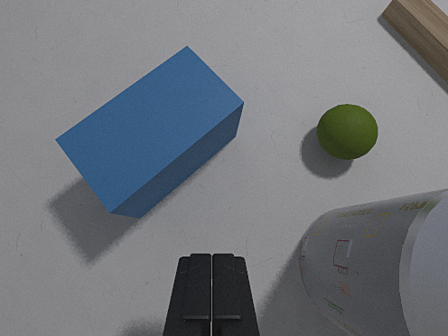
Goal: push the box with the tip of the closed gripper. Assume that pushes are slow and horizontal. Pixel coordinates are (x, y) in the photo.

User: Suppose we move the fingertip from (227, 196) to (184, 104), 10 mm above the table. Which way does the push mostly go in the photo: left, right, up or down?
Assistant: up

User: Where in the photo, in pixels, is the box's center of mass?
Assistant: (162, 137)

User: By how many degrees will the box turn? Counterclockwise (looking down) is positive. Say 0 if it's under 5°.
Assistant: 36
